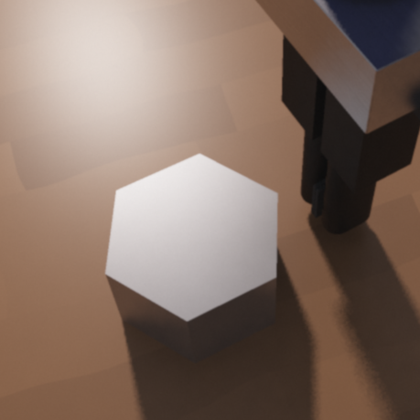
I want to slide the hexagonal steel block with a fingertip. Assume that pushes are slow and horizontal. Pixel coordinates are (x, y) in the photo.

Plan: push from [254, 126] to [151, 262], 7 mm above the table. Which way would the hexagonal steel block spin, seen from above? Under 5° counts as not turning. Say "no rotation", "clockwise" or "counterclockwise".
counterclockwise
